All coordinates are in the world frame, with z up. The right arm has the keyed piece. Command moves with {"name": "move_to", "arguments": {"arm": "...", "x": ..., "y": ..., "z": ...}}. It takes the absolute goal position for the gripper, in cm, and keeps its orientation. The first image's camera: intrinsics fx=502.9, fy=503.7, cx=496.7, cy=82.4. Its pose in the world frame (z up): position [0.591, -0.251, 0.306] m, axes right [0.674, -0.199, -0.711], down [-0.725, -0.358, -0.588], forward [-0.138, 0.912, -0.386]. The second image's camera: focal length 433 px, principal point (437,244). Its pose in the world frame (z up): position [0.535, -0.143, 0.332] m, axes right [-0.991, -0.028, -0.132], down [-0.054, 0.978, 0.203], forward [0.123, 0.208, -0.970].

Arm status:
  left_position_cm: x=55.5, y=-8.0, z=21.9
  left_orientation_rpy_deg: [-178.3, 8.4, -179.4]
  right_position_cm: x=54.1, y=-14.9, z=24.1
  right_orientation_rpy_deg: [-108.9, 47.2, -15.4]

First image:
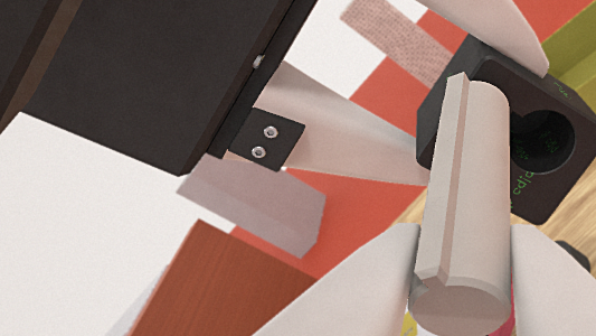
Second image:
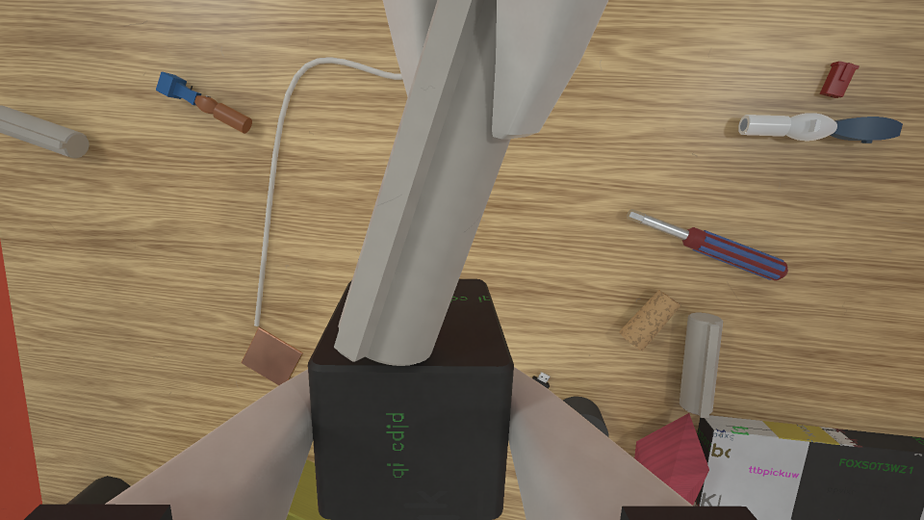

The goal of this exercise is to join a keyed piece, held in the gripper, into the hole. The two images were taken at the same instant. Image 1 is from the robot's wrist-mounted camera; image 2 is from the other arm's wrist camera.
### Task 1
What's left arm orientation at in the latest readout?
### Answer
[-178.3, 8.4, -179.4]
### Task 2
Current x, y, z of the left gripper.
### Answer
x=55.5, y=-8.0, z=21.9
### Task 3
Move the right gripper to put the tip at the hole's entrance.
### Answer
{"name": "move_to", "arguments": {"arm": "right", "x": 54.5, "y": -14.8, "z": 21.3}}
